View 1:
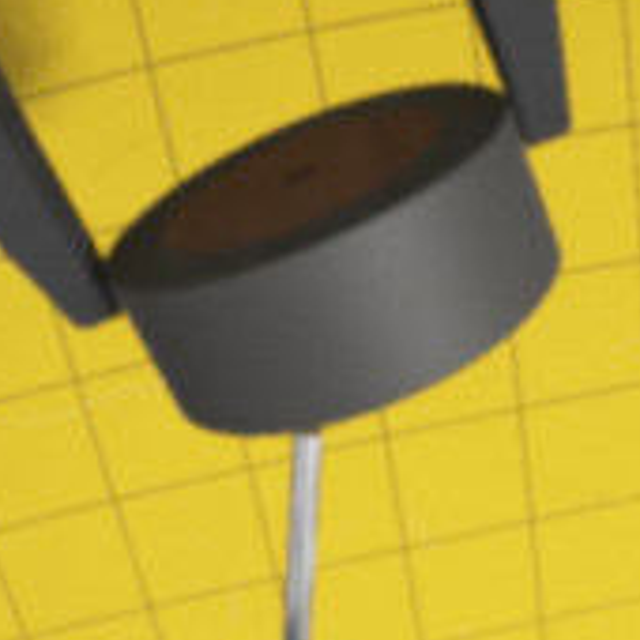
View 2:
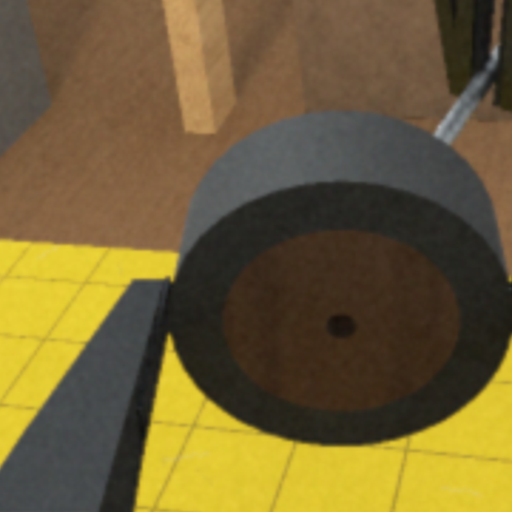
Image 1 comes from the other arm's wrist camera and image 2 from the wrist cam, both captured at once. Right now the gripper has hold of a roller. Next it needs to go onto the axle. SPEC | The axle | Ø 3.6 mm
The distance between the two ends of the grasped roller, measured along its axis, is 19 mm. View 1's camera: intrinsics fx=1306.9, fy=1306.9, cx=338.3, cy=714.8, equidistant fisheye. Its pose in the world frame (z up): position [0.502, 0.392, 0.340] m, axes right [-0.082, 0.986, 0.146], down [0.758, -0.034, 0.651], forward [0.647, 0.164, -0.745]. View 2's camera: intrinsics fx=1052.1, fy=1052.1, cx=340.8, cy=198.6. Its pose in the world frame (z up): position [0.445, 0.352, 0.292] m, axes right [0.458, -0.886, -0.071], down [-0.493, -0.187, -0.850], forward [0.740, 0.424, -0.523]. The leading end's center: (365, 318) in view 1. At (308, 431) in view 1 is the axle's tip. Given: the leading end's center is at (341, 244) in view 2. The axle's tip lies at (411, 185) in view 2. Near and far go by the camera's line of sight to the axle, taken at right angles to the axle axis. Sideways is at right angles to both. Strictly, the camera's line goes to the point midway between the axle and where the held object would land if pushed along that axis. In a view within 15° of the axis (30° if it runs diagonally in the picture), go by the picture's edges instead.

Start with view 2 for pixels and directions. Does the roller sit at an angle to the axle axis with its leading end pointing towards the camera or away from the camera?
Away

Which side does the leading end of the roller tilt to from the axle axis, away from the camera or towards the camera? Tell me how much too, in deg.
18.4° away

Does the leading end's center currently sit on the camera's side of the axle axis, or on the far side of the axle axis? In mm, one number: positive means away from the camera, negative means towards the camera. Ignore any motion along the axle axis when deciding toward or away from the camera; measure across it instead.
6

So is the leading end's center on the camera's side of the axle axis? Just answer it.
No

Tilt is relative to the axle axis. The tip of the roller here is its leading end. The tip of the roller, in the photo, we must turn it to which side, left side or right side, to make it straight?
right

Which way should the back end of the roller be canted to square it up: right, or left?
It should be canted left.

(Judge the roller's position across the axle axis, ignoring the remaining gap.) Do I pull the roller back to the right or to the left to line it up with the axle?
right

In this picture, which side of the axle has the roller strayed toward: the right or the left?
It has strayed toward the left.

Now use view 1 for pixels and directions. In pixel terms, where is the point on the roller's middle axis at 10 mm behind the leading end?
(332, 245)

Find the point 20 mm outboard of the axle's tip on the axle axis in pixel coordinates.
(317, 268)

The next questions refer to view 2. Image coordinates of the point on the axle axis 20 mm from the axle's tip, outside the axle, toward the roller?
(356, 264)

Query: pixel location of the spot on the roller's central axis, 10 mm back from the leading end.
(341, 284)

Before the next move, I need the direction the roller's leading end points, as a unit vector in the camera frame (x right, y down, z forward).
[0.00, -0.56, 0.83]

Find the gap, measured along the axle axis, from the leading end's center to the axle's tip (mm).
13

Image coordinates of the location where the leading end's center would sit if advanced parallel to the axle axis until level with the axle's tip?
(376, 195)

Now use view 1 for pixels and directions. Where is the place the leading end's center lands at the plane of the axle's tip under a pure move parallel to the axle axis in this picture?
(357, 421)

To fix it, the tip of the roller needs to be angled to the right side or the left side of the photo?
It needs to be angled to the left side.
